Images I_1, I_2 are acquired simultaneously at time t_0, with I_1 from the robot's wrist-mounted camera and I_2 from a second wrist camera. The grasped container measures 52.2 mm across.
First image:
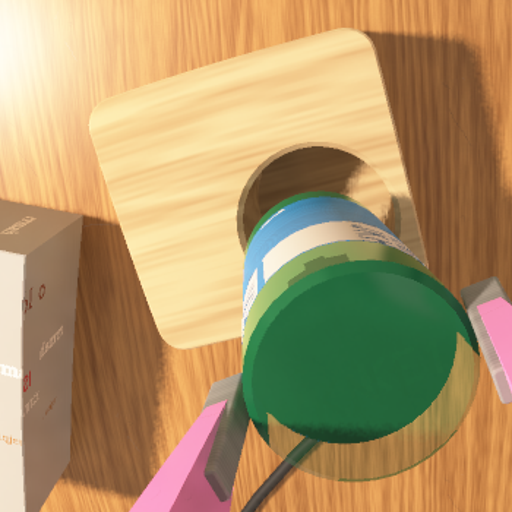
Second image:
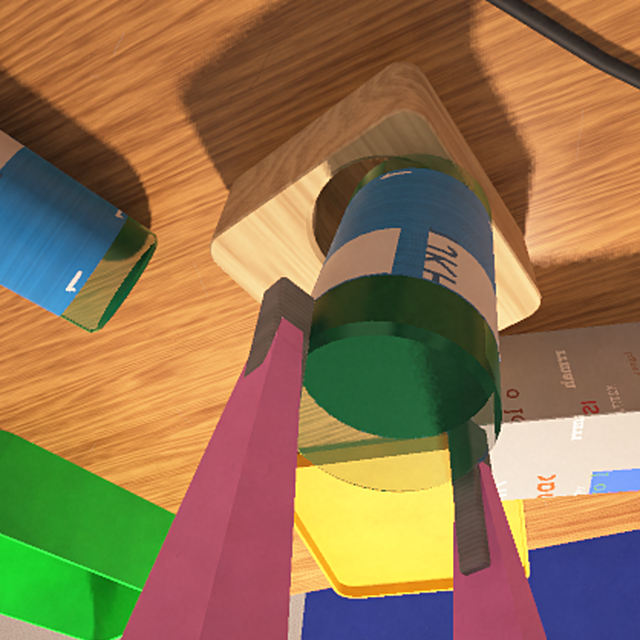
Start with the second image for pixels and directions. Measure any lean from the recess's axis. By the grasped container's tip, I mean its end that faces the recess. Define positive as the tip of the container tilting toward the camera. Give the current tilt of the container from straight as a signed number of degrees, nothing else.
-7

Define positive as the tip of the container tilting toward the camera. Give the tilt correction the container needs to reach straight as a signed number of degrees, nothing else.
7

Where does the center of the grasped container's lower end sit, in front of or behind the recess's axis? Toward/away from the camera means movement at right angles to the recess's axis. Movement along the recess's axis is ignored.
In front

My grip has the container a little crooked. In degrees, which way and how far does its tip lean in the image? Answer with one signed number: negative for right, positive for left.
-6°

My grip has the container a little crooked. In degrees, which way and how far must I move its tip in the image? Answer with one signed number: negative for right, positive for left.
6°
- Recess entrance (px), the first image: [318, 223]
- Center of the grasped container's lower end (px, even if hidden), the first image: [318, 264]
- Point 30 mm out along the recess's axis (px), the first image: [313, 247]
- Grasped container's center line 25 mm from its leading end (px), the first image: [326, 283]
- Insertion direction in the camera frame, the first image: [0.00, -0.37, 0.93]
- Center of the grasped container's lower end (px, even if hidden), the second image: [419, 224]
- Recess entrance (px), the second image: [384, 229]
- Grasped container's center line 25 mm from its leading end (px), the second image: [413, 256]
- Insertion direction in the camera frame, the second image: [0.00, -0.71, 0.70]
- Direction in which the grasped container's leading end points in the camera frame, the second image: [0.11, -0.62, 0.77]
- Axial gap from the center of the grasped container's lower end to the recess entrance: 4.0 mm
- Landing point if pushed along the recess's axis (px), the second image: [418, 218]
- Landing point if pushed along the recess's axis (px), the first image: [319, 260]
